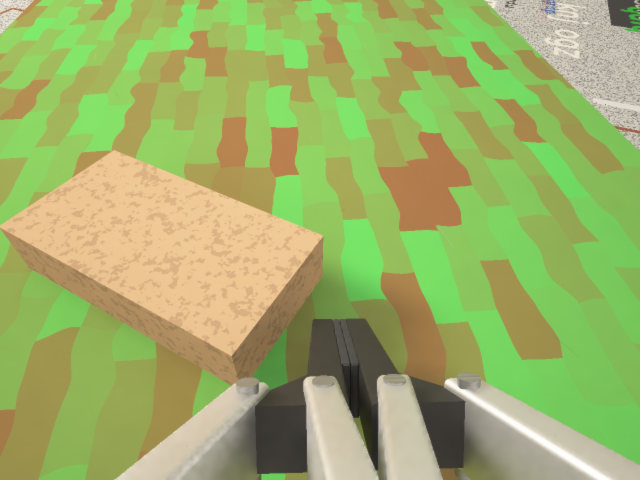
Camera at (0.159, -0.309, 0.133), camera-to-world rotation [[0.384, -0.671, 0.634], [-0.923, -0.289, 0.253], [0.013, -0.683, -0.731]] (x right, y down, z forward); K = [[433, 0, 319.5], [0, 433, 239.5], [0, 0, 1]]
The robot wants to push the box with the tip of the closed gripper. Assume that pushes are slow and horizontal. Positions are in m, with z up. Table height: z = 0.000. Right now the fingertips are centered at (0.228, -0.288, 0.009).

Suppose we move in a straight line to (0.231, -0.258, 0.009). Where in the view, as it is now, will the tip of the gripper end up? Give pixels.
(260, 301)

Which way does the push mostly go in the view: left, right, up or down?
left

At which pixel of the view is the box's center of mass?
(168, 252)

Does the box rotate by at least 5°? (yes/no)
no
